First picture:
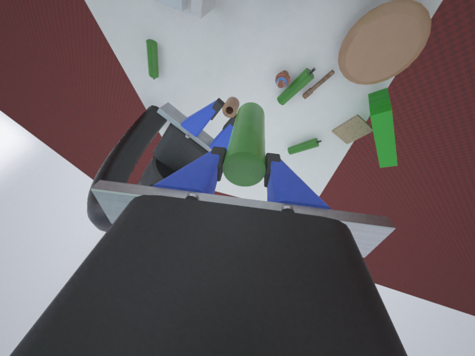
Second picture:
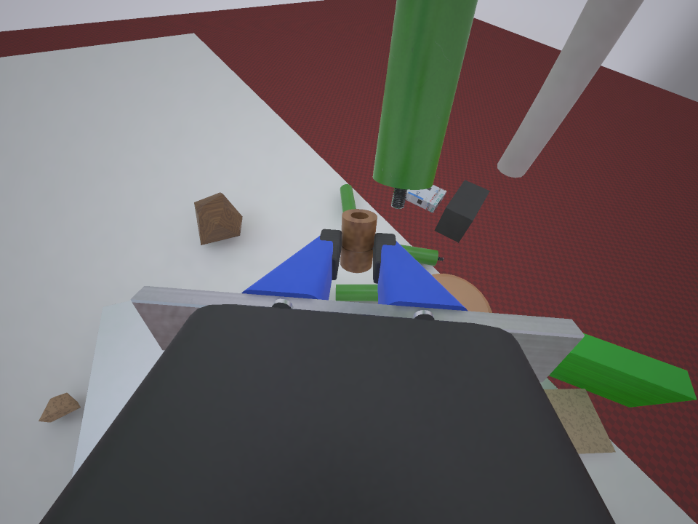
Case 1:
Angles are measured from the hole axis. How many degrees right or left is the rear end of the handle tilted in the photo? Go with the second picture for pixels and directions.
2° right.
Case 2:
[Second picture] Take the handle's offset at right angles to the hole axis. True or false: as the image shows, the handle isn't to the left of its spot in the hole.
True
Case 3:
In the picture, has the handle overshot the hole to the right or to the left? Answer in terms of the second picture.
It has overshot to the right.
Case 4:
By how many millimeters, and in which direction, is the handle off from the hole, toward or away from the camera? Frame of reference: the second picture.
14.0 mm away from the camera
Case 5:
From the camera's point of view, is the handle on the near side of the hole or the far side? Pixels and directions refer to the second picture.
The far side.
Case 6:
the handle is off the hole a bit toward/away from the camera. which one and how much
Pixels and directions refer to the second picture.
away, 14.0 mm
